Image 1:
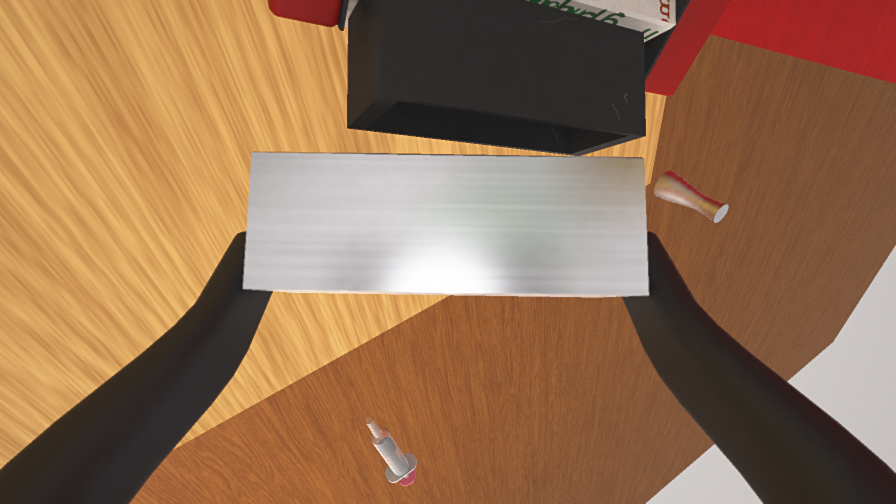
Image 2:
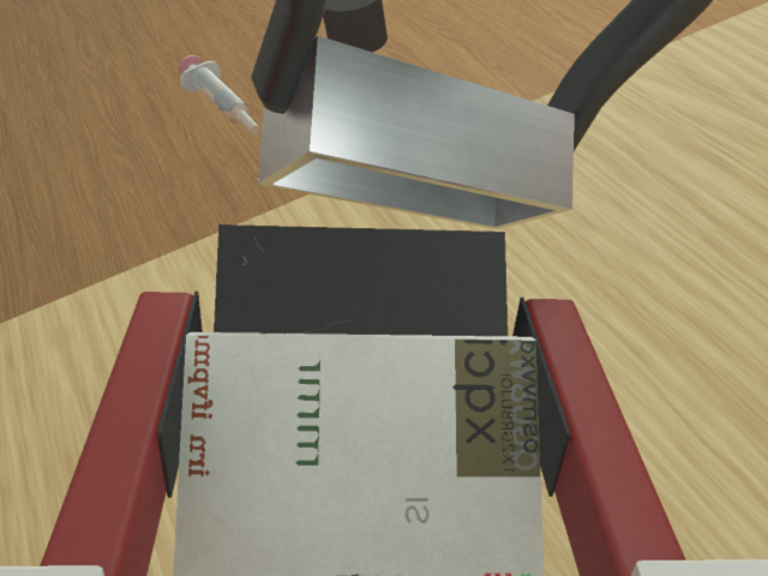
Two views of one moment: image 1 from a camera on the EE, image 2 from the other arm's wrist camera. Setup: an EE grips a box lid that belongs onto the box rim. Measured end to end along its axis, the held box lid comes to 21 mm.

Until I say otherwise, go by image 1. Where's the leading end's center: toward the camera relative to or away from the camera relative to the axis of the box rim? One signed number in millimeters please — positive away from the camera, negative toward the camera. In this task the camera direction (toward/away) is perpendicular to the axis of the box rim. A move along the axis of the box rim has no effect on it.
-6.2
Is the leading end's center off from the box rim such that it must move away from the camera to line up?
Yes
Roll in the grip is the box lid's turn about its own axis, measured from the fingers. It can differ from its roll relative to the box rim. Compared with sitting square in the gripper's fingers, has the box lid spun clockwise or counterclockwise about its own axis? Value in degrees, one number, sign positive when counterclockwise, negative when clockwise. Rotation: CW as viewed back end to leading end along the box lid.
0
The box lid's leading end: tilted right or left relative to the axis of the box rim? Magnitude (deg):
Right, 1°
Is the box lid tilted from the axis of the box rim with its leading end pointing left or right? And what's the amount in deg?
Right, 1°
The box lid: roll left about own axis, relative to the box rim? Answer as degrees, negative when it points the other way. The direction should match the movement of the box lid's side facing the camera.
25
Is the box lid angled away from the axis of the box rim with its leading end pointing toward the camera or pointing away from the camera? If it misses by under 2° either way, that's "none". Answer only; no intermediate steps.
Away
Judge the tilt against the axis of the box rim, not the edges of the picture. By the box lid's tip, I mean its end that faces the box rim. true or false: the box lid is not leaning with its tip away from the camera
false
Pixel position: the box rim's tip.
(500, 132)
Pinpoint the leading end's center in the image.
(447, 174)
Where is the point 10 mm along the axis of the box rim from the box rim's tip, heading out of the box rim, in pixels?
(501, 186)
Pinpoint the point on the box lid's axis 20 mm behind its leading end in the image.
(445, 290)
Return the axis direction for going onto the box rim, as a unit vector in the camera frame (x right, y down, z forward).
[0.00, -1.00, 0.05]
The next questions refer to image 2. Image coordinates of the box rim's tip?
(361, 241)
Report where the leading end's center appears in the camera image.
(418, 197)
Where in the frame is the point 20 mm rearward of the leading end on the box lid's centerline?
(423, 102)
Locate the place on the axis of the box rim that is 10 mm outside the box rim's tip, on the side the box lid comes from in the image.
(362, 192)
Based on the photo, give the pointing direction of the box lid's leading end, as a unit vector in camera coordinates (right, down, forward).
[-0.05, 0.99, -0.14]
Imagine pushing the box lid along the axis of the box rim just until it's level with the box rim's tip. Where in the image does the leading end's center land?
(419, 241)
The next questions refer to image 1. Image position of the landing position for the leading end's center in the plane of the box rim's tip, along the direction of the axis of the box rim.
(447, 123)
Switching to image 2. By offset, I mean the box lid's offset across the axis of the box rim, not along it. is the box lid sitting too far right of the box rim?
yes
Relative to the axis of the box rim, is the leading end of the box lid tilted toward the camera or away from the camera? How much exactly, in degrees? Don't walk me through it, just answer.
Away, 3°
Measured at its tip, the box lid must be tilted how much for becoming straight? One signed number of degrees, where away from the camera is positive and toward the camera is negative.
-3°
